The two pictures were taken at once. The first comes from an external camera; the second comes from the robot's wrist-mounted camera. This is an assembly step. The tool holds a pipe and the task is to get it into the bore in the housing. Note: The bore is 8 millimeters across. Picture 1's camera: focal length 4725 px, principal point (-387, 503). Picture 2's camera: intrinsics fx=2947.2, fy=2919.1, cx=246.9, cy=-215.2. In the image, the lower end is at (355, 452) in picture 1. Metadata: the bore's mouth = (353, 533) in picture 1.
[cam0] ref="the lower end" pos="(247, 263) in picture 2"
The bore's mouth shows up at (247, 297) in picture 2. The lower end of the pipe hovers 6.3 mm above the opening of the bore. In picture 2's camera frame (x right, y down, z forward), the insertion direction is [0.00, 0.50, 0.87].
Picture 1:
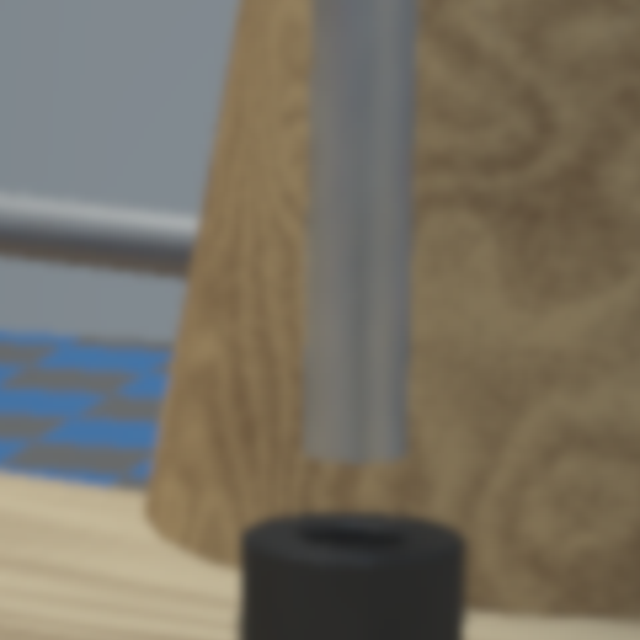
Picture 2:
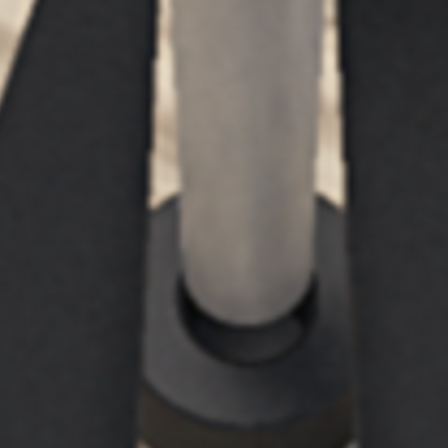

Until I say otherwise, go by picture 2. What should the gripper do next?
It's lined up and straight, so guide it straight in.

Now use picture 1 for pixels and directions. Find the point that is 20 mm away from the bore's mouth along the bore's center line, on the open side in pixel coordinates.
(358, 271)

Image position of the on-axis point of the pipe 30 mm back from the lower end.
(363, 52)

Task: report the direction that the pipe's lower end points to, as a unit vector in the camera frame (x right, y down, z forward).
[0.01, 0.98, 0.21]

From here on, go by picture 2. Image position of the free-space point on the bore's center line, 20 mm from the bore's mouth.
(247, 174)

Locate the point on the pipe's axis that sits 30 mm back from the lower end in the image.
(247, 54)

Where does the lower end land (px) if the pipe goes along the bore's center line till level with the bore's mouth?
(247, 299)

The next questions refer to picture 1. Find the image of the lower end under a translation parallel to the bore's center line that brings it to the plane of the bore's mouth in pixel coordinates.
(353, 534)

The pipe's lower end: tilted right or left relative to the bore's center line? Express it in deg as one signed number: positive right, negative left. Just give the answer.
0.0
